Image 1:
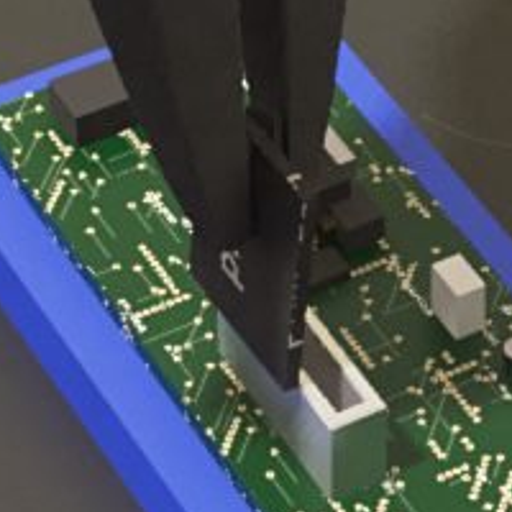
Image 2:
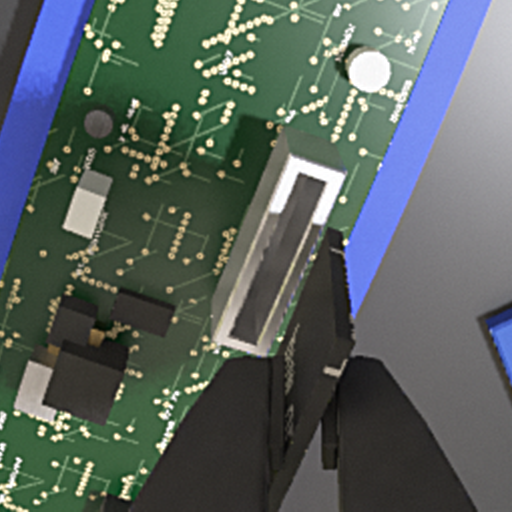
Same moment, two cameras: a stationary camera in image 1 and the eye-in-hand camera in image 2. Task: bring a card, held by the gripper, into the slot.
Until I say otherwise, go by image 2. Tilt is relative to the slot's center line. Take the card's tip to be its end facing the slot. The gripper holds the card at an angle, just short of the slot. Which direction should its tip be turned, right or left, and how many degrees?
Left, 4.4 degrees
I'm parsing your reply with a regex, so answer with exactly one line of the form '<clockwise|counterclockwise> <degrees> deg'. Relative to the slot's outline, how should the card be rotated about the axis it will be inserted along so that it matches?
clockwise 1.7 deg
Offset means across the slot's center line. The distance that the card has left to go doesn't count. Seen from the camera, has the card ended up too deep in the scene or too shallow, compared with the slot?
Too deep
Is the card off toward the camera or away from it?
away
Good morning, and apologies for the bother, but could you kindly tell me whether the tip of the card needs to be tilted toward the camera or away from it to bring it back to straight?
Toward
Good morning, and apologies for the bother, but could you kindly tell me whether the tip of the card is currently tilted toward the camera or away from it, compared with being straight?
Away
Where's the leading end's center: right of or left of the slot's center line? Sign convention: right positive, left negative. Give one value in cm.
0.3
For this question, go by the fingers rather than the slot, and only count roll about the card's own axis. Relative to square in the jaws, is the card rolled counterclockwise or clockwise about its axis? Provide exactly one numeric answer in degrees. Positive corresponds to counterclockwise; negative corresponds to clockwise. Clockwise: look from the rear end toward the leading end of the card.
-19.7
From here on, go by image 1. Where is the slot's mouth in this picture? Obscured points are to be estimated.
(300, 340)
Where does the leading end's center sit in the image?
(242, 330)
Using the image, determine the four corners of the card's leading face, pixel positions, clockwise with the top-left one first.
(188, 274), (202, 269), (298, 388), (283, 393)
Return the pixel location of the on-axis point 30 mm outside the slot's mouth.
(297, 165)
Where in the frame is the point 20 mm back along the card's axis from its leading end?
(253, 211)
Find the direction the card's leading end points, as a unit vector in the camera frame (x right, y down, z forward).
[-0.10, 0.70, 0.71]
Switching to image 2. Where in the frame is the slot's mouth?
(277, 262)
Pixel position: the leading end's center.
(304, 304)
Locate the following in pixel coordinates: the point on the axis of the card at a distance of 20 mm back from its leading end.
(304, 377)
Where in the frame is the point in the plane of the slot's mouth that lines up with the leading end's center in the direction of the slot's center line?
(303, 303)
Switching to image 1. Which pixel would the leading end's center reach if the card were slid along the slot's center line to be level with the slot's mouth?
(242, 332)
